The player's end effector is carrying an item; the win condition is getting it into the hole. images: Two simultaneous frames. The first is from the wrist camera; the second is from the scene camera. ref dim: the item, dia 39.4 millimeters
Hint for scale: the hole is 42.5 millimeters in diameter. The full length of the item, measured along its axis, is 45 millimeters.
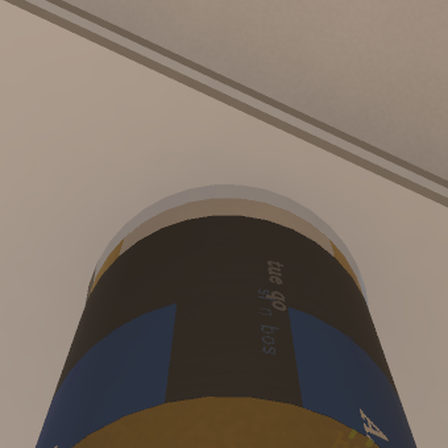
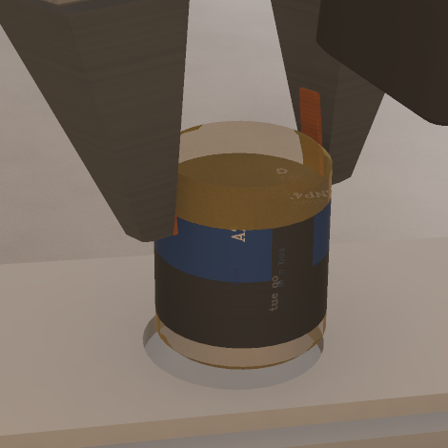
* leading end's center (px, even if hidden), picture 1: [226, 322]
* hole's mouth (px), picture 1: [226, 322]
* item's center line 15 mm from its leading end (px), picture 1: [226, 406]
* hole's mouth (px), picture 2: [234, 339]
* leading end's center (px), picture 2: [241, 329]
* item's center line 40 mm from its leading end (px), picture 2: [243, 175]
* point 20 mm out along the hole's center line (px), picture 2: [237, 266]
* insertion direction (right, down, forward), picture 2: [-0.11, 0.86, 0.49]
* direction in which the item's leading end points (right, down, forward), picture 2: [-0.08, 0.87, 0.48]
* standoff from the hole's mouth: 4.1 mm
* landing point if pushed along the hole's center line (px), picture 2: [240, 343]
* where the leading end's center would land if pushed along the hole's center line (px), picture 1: [226, 305]
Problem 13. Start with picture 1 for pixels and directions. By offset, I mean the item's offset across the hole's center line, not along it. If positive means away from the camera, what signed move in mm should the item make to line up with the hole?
+2.6 mm
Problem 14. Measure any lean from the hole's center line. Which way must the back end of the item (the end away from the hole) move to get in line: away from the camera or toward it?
Toward it
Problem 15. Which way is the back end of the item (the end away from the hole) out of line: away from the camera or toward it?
Away from the camera
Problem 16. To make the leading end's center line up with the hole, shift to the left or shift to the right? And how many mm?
right, 0.1 mm
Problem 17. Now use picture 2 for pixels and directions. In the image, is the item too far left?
No
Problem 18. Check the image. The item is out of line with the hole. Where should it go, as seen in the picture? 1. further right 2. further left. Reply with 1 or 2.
2
